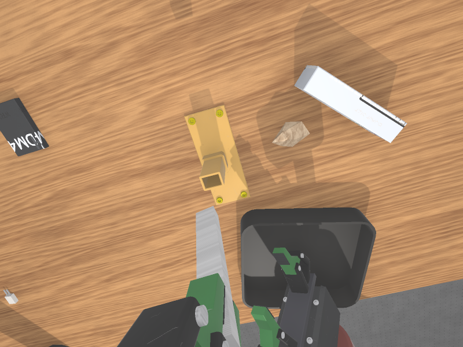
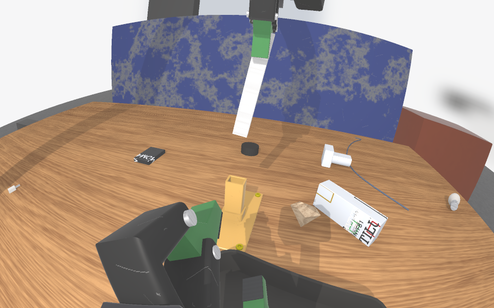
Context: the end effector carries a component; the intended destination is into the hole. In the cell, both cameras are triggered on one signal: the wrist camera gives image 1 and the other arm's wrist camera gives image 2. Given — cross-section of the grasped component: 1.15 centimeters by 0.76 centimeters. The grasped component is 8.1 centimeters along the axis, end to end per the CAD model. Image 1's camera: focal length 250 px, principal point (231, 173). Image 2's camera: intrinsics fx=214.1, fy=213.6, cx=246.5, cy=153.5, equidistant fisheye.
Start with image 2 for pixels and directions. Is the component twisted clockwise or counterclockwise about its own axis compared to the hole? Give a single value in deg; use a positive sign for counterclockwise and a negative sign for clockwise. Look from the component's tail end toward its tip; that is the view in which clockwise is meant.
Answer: 5
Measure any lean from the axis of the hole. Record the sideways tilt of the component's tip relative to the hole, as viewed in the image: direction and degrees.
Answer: Left, 9°
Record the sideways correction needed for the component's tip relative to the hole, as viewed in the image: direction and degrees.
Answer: Right, 9°
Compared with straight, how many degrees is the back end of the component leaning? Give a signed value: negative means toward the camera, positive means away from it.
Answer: -2°
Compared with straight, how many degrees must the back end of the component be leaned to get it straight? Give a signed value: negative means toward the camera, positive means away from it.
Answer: +2°
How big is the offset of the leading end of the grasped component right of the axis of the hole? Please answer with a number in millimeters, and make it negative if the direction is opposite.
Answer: 0
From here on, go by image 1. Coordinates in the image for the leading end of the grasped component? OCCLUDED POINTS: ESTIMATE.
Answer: (207, 214)
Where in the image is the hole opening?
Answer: (211, 181)
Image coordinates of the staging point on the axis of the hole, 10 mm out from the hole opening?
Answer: (210, 187)
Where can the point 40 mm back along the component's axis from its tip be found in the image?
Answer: (211, 258)
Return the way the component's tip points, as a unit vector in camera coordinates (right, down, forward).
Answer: [-0.14, -0.37, 0.92]
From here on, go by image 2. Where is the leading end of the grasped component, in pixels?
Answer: (240, 134)
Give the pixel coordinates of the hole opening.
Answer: (236, 179)
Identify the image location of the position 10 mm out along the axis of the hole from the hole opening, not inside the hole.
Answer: (237, 170)
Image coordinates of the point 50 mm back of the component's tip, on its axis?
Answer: (256, 72)
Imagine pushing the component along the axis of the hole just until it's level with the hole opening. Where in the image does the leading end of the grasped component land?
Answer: (236, 180)
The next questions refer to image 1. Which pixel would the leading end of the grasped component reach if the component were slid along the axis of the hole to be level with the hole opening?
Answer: (212, 182)
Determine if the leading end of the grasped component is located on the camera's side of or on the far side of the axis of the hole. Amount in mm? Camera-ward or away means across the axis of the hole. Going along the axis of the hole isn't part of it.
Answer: far side, 1 mm
